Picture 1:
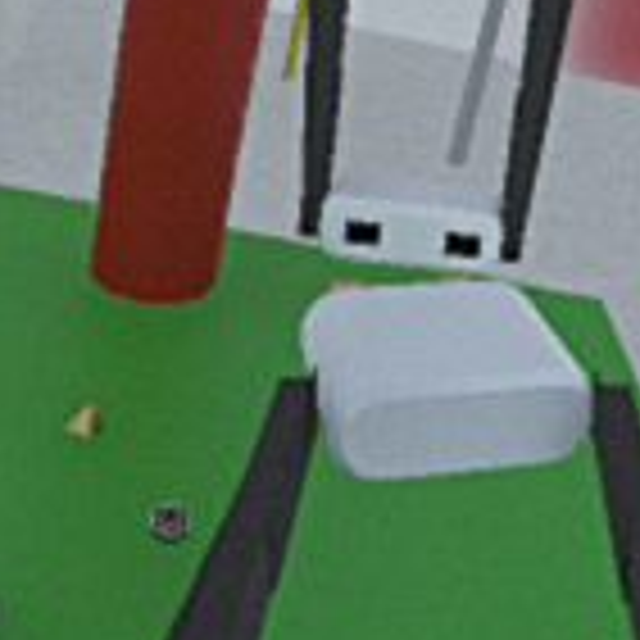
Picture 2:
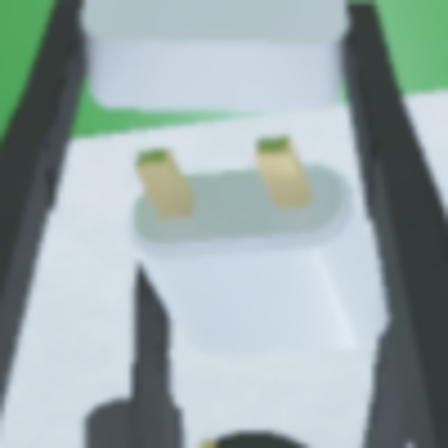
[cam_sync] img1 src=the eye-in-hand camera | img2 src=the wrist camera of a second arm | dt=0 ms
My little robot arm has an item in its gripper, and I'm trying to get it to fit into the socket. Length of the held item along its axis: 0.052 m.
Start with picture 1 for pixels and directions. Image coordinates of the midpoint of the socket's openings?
(412, 239)
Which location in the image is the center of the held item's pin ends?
(398, 286)
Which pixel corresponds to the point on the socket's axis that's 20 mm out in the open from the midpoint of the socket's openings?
(406, 276)
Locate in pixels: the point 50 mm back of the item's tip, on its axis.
(466, 423)
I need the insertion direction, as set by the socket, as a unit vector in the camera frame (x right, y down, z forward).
[0.04, -0.32, 0.94]
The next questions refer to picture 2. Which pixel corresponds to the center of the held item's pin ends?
(210, 150)
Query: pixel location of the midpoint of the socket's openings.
(218, 81)
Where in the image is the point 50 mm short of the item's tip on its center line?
(282, 307)
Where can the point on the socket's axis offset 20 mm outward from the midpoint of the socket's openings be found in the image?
(218, 159)
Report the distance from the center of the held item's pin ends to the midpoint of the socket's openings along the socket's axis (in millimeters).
20.4 mm
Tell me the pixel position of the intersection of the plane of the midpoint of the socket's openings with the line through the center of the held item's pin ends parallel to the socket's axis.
(209, 71)
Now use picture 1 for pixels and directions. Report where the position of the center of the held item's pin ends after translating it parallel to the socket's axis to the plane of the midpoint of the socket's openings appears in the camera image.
(404, 247)
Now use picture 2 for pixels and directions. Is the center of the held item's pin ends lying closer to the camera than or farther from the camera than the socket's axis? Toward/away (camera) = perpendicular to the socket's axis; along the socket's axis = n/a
Farther
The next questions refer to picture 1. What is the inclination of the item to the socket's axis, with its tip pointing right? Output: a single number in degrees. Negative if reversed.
-16
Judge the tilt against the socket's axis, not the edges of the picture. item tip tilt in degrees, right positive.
-16
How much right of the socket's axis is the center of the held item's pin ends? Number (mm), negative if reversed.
-1.4
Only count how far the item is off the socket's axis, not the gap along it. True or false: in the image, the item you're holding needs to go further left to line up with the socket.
False
